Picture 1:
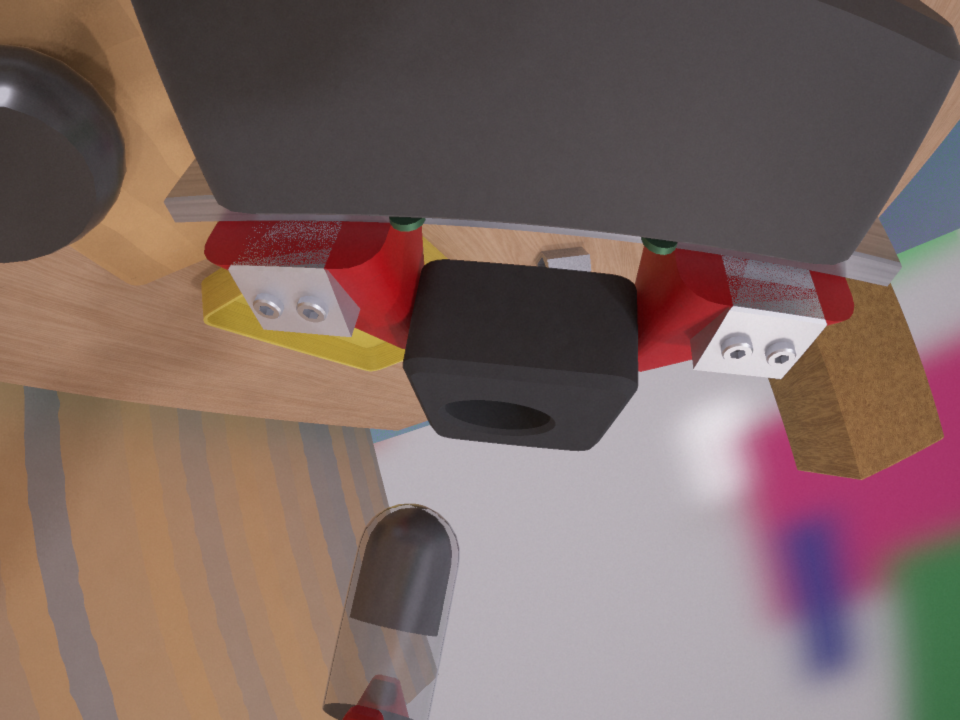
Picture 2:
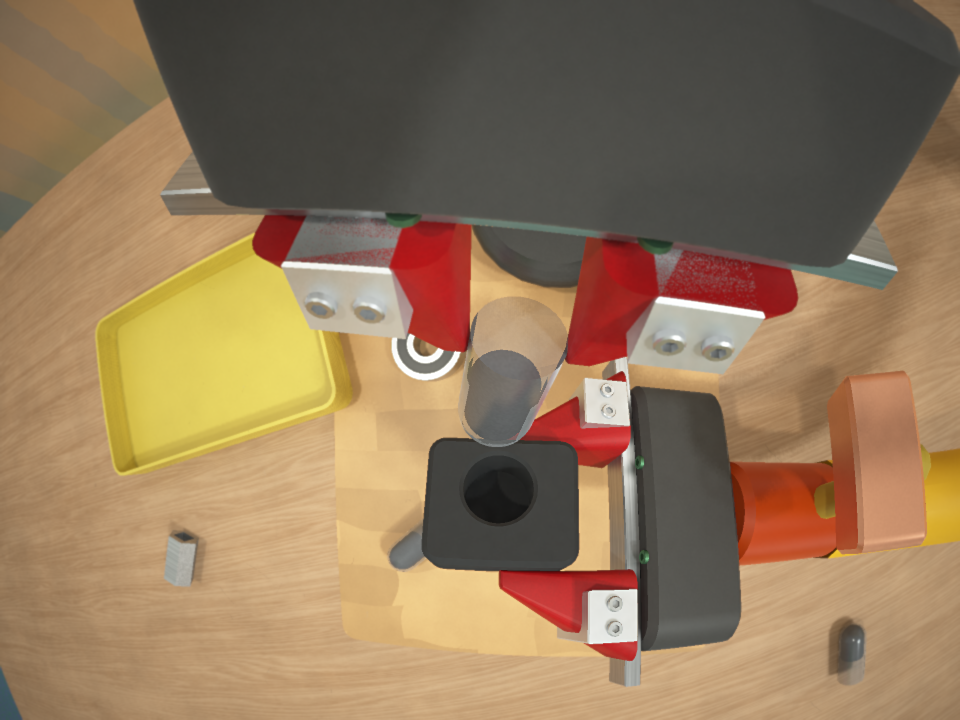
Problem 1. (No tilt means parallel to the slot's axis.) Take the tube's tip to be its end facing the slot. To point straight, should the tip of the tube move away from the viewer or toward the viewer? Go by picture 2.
away
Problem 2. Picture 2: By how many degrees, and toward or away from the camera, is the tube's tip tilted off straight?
3 degrees, toward the camera.
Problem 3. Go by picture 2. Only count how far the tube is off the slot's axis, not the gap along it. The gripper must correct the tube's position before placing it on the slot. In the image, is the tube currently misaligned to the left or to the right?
To the left
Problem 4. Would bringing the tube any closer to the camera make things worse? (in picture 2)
No
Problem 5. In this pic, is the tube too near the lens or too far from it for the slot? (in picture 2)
Too far
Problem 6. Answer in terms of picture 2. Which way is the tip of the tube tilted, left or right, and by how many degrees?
Left, 7 degrees
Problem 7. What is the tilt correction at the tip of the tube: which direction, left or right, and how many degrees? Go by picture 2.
Right, 7°
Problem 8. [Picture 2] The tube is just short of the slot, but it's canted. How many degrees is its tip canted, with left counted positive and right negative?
+7°
